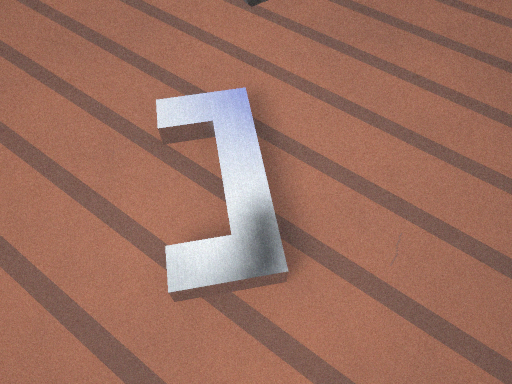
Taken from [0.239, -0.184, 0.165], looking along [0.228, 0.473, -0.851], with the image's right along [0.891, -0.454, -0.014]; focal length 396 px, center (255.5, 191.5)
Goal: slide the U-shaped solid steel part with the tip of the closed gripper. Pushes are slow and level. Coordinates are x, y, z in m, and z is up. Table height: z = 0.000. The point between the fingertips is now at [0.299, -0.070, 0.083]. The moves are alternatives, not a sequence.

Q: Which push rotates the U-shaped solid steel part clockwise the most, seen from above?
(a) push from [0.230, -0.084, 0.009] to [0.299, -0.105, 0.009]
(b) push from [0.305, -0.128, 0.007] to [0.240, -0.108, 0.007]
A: (b)

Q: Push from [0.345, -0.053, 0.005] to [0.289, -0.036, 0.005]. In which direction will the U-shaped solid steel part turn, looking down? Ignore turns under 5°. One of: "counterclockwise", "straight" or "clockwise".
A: counterclockwise

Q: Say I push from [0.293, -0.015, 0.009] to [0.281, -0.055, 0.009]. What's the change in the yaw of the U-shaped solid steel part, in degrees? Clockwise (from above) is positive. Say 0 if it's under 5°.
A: 0

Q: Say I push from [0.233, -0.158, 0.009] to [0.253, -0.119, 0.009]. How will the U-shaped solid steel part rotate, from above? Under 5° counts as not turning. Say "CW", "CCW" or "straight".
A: straight

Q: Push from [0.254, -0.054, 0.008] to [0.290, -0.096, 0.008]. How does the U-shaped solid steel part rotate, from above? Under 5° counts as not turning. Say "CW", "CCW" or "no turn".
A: CW

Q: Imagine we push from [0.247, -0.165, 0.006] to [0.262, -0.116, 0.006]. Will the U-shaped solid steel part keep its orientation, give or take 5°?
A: Yes.

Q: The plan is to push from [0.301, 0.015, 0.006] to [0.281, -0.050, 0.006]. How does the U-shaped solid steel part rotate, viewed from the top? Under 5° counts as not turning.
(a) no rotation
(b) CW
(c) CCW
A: a

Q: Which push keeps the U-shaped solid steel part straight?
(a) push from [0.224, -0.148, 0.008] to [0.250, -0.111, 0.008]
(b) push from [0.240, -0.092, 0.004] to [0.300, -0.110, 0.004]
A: (a)
